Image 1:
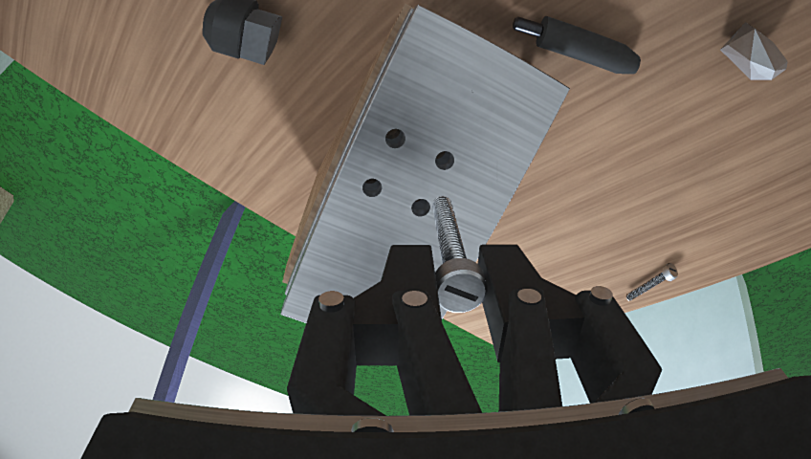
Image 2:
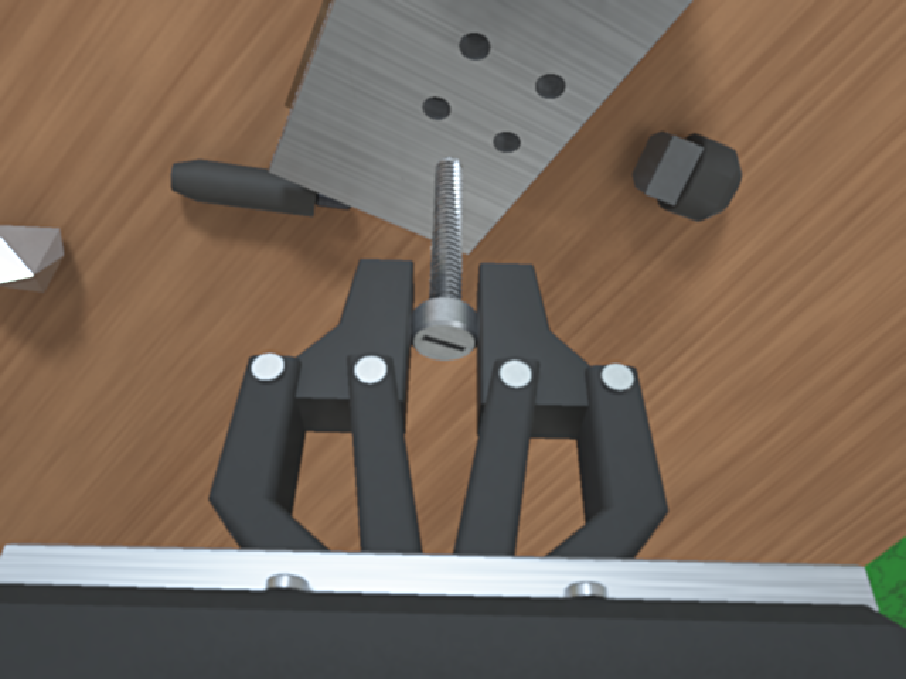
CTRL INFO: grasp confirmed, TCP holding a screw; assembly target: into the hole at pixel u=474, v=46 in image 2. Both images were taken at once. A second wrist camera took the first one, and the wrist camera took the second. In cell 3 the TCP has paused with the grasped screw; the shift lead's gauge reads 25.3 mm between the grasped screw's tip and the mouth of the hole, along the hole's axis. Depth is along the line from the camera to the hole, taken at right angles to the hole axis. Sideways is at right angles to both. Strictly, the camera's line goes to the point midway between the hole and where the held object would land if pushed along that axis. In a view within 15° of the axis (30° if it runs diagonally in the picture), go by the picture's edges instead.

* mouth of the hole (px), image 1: [420, 207]
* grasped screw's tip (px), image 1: [441, 204]
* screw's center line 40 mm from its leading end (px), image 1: [458, 280]
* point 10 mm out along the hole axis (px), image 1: [425, 218]
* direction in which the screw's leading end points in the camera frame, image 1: [-0.02, -0.47, 0.88]
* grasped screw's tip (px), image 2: [449, 167]
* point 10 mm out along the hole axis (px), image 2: [469, 77]
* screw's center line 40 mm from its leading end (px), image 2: [444, 321]
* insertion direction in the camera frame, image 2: [0.12, -0.84, 0.53]
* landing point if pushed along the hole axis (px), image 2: [462, 87]
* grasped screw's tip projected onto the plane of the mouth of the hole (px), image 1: [427, 178]
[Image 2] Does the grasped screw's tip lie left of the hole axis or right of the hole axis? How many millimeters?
left, 1.2 mm
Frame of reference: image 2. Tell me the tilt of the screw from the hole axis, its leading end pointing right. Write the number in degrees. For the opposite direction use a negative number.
-5
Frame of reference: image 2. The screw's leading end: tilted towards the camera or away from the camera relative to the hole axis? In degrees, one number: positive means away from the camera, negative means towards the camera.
+5
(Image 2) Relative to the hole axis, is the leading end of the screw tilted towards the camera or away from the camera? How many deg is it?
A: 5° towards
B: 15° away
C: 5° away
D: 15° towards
C
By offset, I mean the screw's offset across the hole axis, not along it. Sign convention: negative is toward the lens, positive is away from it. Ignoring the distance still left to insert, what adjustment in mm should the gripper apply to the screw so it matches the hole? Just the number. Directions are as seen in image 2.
-10.9
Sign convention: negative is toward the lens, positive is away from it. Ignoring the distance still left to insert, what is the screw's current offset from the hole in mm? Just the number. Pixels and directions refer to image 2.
10.9
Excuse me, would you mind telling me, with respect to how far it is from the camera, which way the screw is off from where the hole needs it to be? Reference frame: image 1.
Too near the camera
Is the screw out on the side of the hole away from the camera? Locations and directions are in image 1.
No
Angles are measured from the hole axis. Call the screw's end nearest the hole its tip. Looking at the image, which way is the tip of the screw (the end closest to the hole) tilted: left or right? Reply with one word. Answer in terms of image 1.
right
